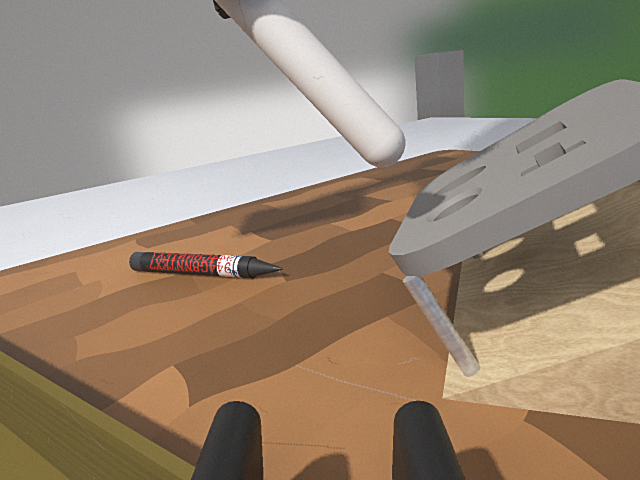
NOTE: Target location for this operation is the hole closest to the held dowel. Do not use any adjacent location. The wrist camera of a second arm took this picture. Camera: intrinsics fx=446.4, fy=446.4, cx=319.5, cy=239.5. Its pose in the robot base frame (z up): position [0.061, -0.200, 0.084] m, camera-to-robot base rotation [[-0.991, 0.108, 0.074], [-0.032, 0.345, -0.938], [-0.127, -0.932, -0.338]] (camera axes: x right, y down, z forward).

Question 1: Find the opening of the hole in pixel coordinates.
(453, 204)
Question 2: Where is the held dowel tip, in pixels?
(397, 160)
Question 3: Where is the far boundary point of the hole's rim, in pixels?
(450, 200)
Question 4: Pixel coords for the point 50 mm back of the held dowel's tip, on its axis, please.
(274, 28)
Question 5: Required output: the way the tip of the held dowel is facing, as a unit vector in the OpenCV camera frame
[0.69, 0.72, 0.07]
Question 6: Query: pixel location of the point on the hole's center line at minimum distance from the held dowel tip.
(417, 146)
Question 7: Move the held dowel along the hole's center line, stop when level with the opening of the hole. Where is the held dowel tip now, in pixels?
(434, 218)
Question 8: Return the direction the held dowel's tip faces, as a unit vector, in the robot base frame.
[-0.60, 0.16, -0.78]
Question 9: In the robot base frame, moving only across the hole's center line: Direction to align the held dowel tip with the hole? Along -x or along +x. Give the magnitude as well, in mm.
-x, 6.2 mm
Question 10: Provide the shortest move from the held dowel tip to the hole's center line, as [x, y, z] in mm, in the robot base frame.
[-6.2, -2.5, 2.8]
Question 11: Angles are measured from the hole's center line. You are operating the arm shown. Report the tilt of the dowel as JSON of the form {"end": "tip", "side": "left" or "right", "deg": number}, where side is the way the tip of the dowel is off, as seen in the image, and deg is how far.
{"end": "tip", "side": "right", "deg": 11}
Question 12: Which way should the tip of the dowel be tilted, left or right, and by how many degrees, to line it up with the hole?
Left, 11 degrees
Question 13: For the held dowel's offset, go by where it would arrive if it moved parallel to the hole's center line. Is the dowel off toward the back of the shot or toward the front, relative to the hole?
Toward the front
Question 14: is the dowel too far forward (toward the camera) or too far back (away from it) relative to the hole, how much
too far forward, 2.8 mm
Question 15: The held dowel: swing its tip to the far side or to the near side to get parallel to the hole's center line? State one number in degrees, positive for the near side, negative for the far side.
-1
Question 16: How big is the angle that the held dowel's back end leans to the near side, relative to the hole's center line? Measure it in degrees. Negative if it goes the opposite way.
-1
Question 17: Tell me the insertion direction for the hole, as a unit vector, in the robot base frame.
[-0.45, 0.15, -0.88]
